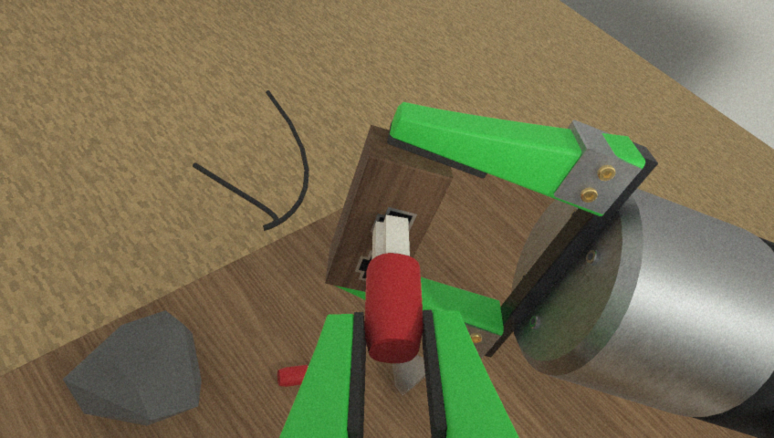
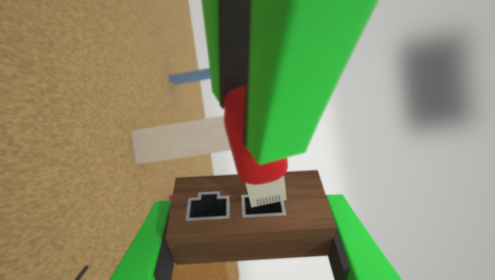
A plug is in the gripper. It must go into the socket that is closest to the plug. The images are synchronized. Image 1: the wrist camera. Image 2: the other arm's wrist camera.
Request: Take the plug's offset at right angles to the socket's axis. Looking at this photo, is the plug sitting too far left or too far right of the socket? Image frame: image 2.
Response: It's sitting too far right.
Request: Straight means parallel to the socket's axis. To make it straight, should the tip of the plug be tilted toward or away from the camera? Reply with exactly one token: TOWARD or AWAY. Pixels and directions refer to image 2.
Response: TOWARD
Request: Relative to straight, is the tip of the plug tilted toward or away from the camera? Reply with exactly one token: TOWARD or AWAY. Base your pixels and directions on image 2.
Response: AWAY
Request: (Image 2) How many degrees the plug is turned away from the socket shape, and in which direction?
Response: 5° counterclockwise
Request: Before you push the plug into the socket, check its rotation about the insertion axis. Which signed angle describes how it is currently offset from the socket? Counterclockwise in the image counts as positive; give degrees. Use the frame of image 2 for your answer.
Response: +5°
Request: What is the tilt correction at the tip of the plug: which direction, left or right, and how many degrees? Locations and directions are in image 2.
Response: Left, 7°
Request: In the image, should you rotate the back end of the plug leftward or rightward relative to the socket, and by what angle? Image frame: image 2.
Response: Rightward, 7°
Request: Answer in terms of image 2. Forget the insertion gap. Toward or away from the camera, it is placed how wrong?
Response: Too far away from the camera
